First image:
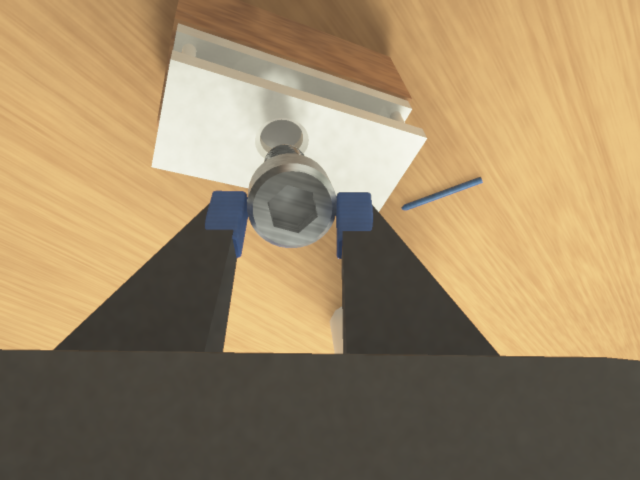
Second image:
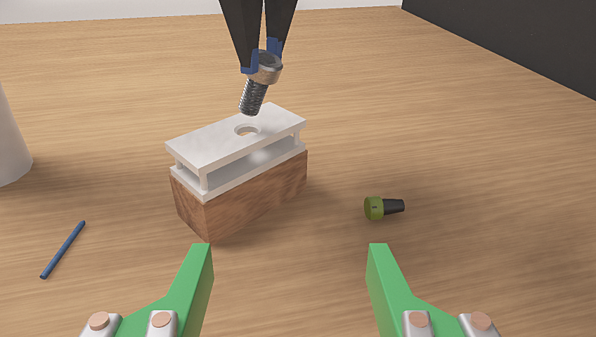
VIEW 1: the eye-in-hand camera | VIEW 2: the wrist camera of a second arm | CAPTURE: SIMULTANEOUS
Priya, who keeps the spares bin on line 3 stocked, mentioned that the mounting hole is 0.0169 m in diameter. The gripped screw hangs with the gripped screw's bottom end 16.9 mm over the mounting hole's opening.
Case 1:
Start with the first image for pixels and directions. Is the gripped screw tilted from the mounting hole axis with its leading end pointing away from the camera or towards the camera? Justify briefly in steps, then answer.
If it were straight, the gripped screw would be seen about 38° from end-on
It's seen about 16° from end-on
Its back end leans 38 - 16 = 22° towards the camera, so its leading end points away from the camera
So: Away

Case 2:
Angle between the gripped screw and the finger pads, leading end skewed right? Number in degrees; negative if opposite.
-8

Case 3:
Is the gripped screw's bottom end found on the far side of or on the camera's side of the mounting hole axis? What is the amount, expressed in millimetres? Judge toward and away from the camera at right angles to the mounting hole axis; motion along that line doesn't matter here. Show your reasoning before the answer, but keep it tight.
The first image: leading end at (285, 165), mounting hole at (282, 141)
The second image: leading end at (248, 110), mounting hole at (247, 129)
Let g be the gap along the axis, d the offset away from the first image's camera, and s the offset to the right in the first image
s ≈ 0.0 mm
In the first image it looks 8.3 mm out along the axis: 0.57 g + 0.82 d = 8.3
In the second image it looks 14.3 mm out along the axis: 0.87 g + 0.24 d - 0.43 s = 14.3
Solving: g = 16.9 mm, d = -1.6 mm
So: Camera's side, 1.6 mm
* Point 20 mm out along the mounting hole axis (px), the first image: (286, 173)
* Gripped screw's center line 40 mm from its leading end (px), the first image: (292, 204)
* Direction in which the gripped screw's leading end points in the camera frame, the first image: [-0.12, -0.42, 0.90]
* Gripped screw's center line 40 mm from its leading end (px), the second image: (264, 63)
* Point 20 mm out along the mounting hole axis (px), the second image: (246, 105)
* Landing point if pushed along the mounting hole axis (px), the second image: (249, 129)
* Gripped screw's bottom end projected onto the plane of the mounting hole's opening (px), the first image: (281, 138)

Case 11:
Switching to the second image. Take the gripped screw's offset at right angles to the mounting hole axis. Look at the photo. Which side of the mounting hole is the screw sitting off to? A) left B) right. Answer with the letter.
B

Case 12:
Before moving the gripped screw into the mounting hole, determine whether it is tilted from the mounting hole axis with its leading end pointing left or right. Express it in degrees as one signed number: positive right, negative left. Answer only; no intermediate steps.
-19

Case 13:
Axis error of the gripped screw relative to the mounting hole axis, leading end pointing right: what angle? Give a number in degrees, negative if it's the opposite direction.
-19
